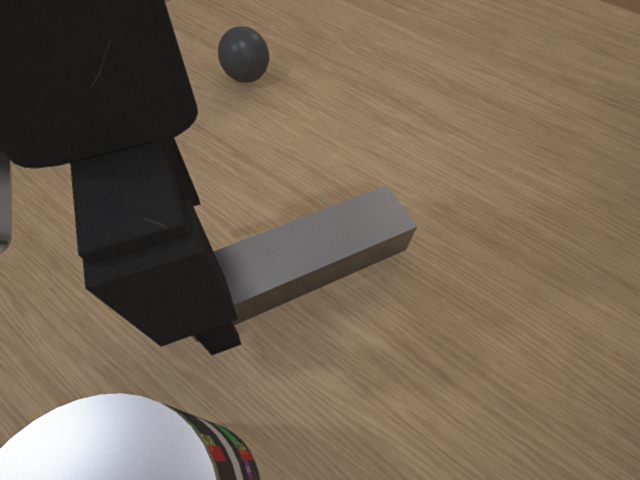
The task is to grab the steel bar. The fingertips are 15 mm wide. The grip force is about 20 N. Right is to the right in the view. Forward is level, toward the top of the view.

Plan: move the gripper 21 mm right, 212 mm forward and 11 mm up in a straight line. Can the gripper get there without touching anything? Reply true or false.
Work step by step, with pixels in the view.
Path of the gripper's tip: (204, 267) to (267, 32)
Height above the table: 44 mm to 55 mm
Nothing is in the way.
Answer: true
